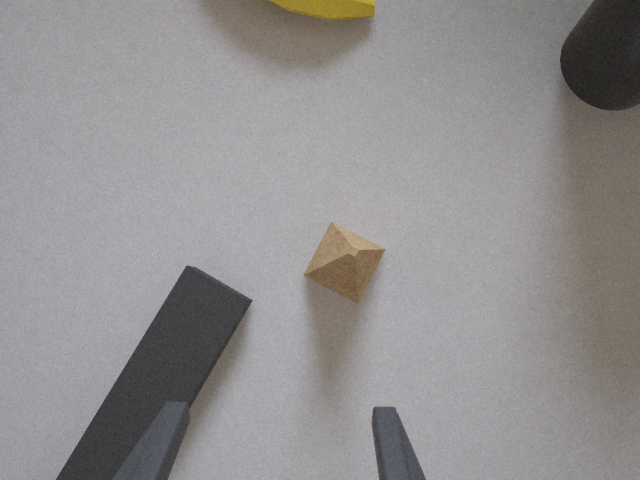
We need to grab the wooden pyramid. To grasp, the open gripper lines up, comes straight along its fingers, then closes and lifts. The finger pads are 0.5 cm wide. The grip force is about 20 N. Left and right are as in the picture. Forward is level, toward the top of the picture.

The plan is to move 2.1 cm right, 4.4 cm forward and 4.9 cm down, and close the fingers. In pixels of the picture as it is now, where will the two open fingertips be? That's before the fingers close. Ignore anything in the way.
(278, 271) and (404, 274)

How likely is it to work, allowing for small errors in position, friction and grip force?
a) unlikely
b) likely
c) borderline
a

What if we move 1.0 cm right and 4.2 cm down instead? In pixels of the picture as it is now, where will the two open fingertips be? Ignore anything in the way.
(248, 380) and (383, 384)

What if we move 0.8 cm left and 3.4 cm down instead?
(197, 385) and (339, 388)

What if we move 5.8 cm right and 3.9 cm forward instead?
(382, 278) and (556, 282)
